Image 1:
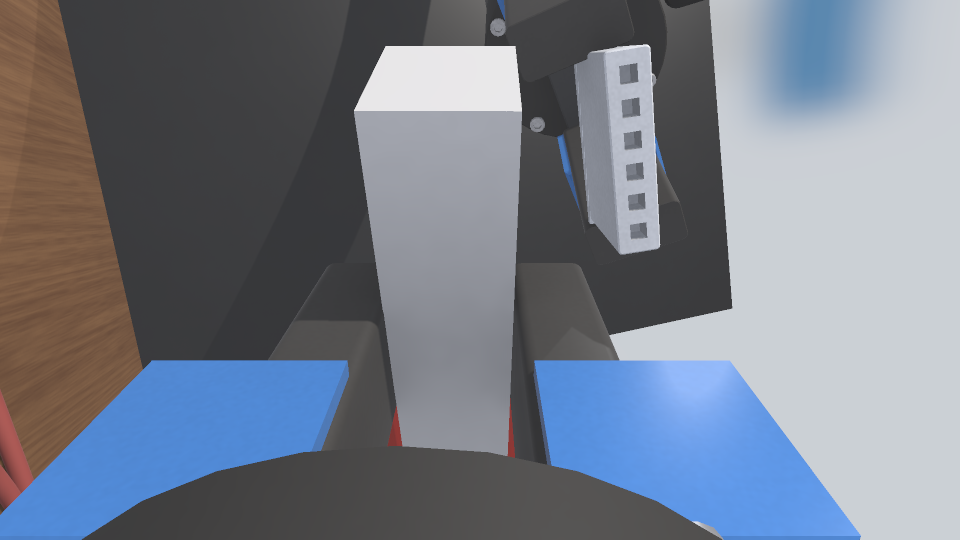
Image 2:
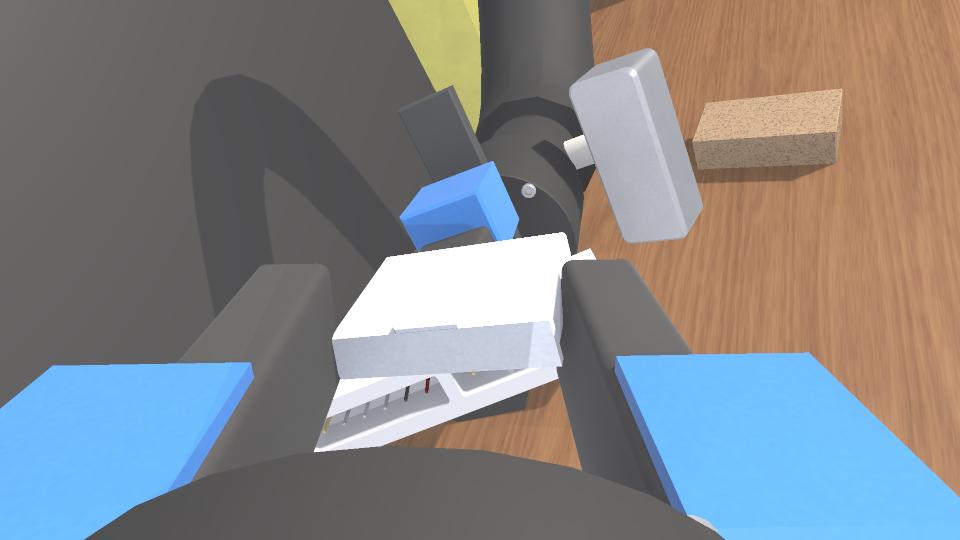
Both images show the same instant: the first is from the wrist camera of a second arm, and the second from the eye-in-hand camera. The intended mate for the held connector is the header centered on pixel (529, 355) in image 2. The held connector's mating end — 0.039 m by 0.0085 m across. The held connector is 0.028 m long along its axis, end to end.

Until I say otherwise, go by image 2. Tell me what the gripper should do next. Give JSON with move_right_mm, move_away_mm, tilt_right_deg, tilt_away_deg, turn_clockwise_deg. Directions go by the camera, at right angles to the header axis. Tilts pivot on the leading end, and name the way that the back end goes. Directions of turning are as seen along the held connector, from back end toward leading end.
{"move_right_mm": 9.0, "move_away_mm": 31.9, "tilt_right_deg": 16, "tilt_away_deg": -8, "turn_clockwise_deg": -9}
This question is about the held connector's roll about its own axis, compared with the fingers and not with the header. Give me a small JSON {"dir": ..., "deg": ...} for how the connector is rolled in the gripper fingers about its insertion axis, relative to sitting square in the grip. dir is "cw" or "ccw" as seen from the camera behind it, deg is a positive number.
{"dir": "ccw", "deg": 16}
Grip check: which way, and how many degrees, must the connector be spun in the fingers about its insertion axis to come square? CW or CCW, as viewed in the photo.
CW 16°
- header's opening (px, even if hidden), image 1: (456, 191)
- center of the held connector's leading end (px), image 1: (633, 156)
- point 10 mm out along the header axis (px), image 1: (459, 164)
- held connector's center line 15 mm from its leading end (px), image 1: (614, 145)
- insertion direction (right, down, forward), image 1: [-0.02, 0.61, -0.79]
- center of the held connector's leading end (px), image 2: (476, 262)
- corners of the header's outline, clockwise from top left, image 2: (448, 370), (598, 310), (610, 340), (463, 397)
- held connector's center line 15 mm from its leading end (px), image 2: (456, 305)
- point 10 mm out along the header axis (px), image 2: (533, 378)
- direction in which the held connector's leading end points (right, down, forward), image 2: [0.23, -0.53, 0.81]
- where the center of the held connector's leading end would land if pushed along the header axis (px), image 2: (475, 240)
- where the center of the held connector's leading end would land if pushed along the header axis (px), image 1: (648, 190)
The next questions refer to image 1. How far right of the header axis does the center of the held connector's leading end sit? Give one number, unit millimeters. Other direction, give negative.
+32.5
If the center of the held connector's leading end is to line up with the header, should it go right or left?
left
